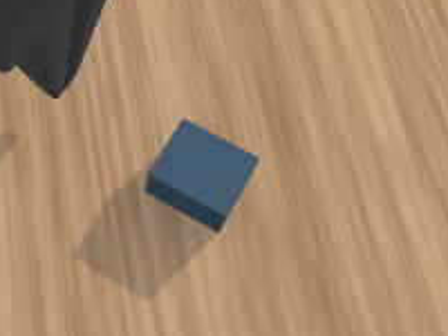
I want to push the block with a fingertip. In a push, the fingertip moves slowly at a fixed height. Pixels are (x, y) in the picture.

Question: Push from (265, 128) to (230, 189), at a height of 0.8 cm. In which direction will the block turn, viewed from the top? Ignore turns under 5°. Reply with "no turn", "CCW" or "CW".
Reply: CW

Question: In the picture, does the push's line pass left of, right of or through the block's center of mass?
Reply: Right of it

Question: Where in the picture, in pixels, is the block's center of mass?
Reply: (200, 175)

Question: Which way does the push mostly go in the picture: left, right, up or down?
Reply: down
